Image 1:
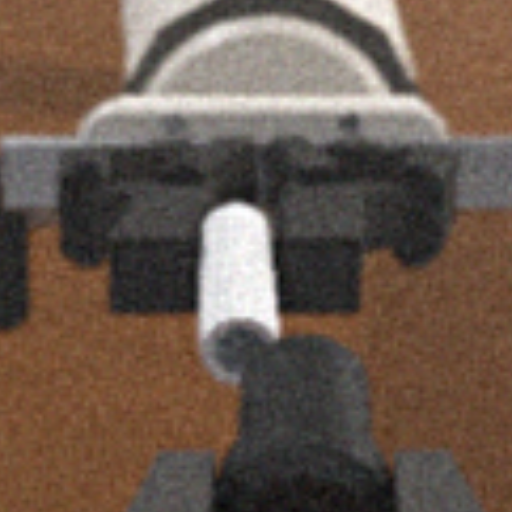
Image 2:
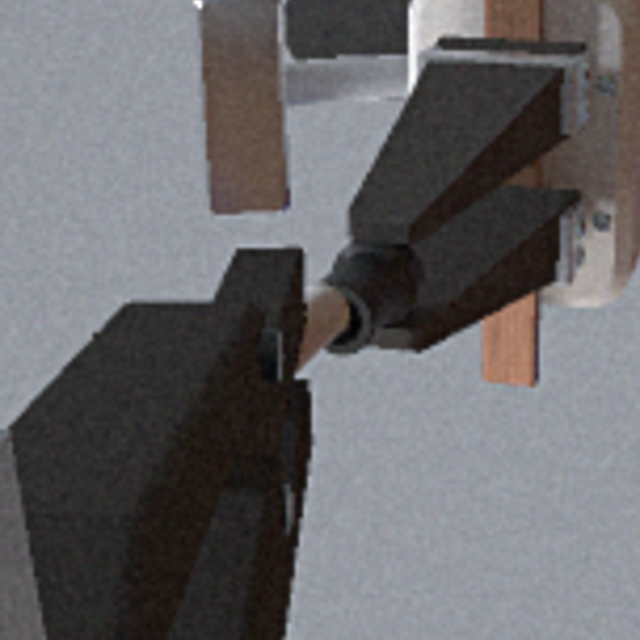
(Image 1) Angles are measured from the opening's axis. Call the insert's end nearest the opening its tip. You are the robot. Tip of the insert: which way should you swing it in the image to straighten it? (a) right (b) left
b
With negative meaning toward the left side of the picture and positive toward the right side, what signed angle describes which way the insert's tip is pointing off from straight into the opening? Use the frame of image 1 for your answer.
+3°
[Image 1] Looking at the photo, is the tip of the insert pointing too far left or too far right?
It's pointing too far right.
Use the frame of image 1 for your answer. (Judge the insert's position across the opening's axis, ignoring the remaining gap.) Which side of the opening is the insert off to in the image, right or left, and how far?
Left, 6.8 mm
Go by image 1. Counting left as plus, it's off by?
6.8 mm
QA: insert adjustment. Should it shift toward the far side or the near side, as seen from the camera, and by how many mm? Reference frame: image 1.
Near side, 3.5 mm
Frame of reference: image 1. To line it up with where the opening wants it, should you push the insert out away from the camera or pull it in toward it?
Pull in
